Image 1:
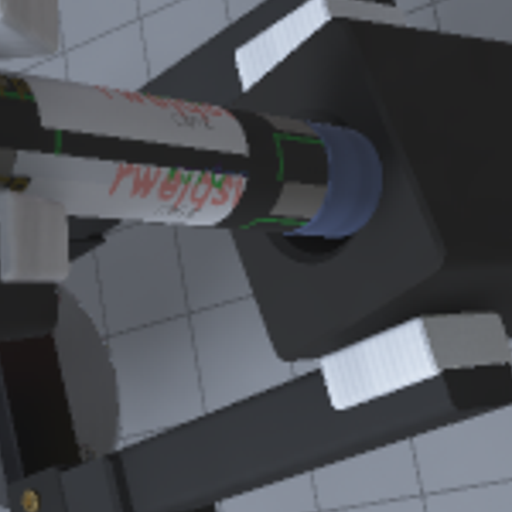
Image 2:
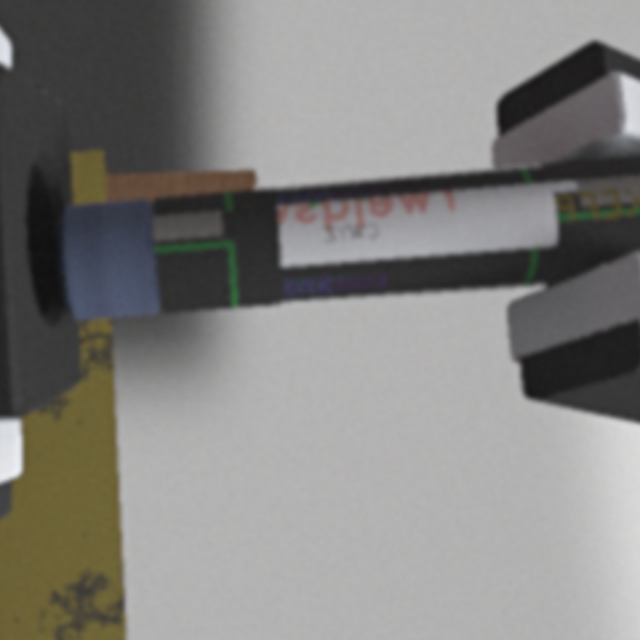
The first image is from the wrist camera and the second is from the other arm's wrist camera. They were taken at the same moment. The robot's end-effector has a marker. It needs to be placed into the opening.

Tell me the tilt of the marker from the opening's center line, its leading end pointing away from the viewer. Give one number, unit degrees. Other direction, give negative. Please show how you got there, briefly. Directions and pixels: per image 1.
If it were straight, the marker would be seen about 41° from end-on
It's seen about 39° from end-on
Its back end leans 41 - 39 = 2° toward the viewer, so its leading end points away from the viewer
Final answer: +2
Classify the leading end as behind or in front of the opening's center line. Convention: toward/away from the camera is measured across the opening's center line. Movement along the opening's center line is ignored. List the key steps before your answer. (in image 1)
Image 1: leading end at (342, 183), opening at (309, 186)
Image 2: leading end at (65, 263), opening at (48, 240)
Let g be the gap along the axis, d the offset away from image 1's camera, and s the offset downward in image 1
s ≈ -0.6 mm
In image 1 it looks -4.5 mm out along the axis: 0.68 g + 0.73 d = -4.5
In image 2 it looks 2.0 mm out along the axis: 0.97 g - 0.2 d - 0.12 s = 2.0
Solving: g = 0.6 mm, d = -6.7 mm
Final answer: in front
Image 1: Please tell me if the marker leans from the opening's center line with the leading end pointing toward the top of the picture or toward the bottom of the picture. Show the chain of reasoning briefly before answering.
Leading end at (342, 183)
50 mm back along its center line: (58, 148)
If it were straight, that would be at (44, 174)
The difference has a component of 26.8 px toward the top of the picture
At about 9.05 px/mm, that's 26.8 / 9.05 = 3.0 mm
Its back end leans asin(3.0 / 50) = 3° that way, so its leading end points toward the bottom of the picture
Final answer: down
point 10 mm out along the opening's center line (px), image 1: (259, 185)
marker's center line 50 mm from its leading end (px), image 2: (466, 231)
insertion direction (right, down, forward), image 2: [-0.98, 0.03, 0.21]
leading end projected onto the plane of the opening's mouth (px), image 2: (61, 263)
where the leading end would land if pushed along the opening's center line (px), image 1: (345, 183)
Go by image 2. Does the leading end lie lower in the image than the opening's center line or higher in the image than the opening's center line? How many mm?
lower, 3.0 mm
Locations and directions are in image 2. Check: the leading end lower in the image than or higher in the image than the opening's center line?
lower
